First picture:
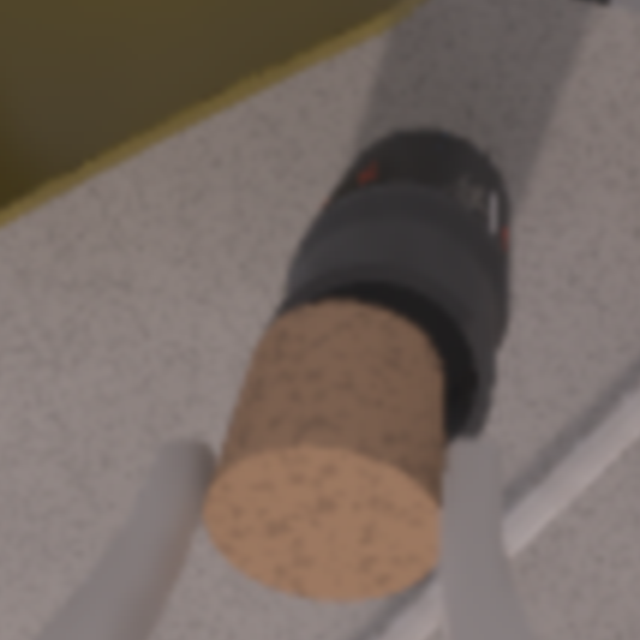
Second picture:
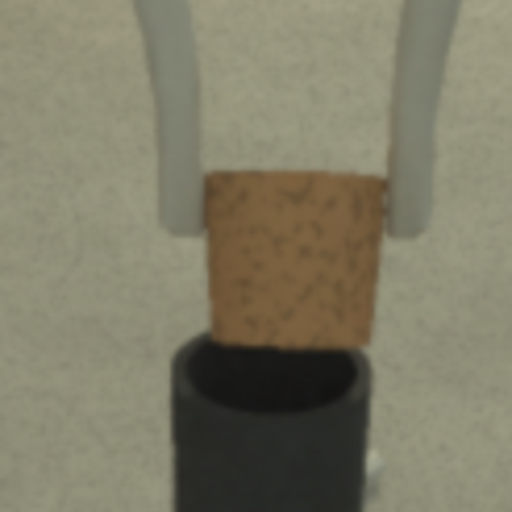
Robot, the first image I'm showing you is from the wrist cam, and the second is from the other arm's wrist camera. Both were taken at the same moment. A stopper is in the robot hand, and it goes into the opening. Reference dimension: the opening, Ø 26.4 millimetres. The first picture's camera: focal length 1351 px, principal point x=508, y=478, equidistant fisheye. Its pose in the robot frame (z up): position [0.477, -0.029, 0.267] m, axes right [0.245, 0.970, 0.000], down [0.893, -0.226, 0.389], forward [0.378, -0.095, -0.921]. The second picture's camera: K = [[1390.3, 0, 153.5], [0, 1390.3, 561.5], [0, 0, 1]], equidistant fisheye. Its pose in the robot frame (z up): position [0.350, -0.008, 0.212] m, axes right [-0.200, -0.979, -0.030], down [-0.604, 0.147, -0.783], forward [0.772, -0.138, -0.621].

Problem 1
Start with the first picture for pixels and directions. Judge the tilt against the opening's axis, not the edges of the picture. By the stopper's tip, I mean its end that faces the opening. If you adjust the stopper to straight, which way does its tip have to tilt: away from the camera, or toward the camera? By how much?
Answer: Away from the camera, 25.0 degrees
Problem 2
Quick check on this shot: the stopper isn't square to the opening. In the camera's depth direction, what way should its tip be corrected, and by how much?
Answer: Away from the camera, 25.0°
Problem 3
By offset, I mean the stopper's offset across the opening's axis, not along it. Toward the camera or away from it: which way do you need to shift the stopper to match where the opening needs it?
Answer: Away
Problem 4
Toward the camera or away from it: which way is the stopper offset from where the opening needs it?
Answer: Toward
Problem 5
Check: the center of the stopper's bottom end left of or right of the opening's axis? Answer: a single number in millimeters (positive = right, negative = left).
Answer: -4
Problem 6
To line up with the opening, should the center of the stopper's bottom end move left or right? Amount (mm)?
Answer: 4 mm right
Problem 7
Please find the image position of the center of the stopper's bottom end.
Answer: x=346, y=373
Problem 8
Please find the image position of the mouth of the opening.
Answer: x=374, y=380
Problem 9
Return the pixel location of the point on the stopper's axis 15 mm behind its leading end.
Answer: x=333, y=464
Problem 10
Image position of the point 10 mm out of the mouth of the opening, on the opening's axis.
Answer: x=366, y=407
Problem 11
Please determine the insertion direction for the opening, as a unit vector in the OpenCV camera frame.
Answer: [0.00, -0.39, 0.92]
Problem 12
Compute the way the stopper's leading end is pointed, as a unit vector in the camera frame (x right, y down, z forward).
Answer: [0.02, -0.75, 0.66]
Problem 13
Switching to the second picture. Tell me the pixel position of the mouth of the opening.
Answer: x=271, y=368
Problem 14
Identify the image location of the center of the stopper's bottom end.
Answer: x=291, y=341
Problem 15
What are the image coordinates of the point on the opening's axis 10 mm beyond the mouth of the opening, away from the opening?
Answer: x=272, y=310
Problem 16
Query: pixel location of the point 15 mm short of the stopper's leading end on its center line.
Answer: x=293, y=240
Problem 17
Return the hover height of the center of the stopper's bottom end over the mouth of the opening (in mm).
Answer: 6
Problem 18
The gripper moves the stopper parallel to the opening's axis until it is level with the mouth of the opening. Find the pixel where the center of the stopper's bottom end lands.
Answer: x=290, y=378
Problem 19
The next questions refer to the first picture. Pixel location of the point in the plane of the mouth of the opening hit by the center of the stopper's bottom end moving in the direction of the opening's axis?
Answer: x=352, y=358
